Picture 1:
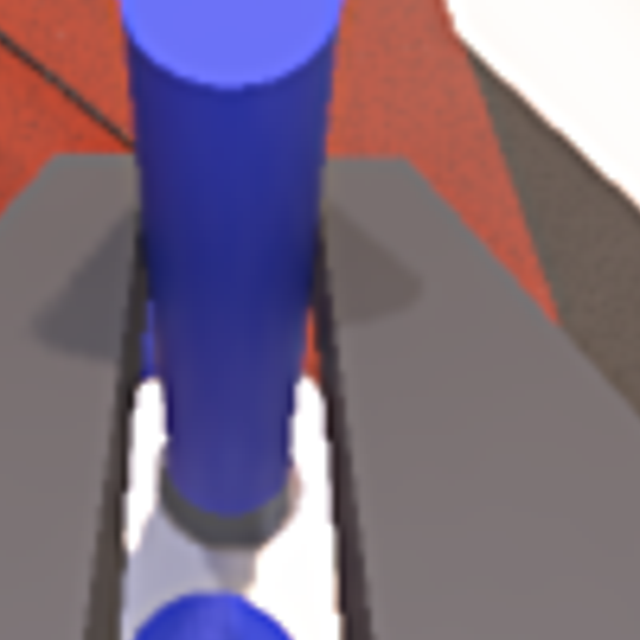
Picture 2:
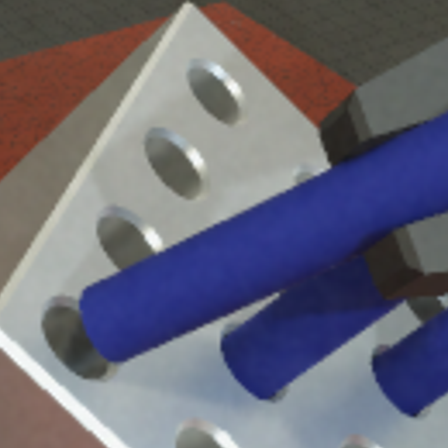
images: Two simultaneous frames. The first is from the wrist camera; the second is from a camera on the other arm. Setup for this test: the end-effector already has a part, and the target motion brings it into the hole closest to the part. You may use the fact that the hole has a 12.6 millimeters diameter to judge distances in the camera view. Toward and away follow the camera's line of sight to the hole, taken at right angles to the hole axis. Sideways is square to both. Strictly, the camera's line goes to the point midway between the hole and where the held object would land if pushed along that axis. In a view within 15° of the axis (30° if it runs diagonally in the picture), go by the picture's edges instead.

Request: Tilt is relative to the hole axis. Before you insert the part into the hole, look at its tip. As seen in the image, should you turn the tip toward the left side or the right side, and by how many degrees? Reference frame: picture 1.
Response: The left side, 6 degrees
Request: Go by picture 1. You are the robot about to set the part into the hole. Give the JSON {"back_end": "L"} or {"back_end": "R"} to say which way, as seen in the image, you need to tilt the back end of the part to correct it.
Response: {"back_end": "R"}
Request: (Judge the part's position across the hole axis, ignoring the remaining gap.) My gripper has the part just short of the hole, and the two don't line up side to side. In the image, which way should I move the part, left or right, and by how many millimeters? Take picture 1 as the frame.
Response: Right, 0.9 mm
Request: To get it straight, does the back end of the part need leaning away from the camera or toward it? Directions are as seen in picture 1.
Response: Away from the camera
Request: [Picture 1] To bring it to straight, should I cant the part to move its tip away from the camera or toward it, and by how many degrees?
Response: Tip toward the camera, 13°
